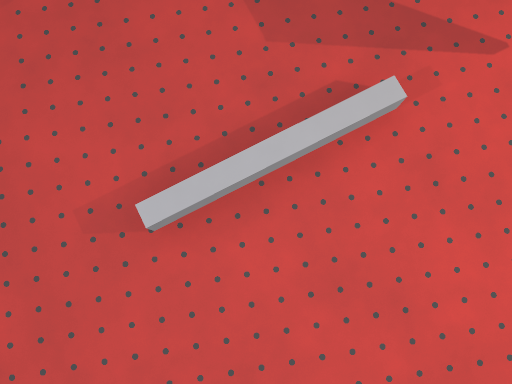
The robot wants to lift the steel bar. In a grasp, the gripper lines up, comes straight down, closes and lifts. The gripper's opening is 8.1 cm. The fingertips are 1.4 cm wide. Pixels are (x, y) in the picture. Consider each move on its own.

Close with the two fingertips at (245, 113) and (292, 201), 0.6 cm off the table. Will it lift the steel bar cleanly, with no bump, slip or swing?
Yes.

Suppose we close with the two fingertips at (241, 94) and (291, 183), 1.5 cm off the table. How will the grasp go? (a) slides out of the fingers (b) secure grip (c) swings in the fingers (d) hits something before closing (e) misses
b

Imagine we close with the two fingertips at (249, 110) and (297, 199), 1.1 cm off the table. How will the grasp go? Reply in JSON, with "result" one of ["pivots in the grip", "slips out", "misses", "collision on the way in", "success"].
{"result": "success"}

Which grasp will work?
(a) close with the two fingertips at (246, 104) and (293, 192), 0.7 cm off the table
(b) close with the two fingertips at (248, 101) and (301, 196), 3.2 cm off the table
(a)

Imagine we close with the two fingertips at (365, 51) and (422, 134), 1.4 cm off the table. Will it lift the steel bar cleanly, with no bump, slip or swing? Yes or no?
No

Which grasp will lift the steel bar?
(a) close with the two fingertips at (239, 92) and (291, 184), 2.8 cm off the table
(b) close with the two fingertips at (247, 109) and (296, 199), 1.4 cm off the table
(b)
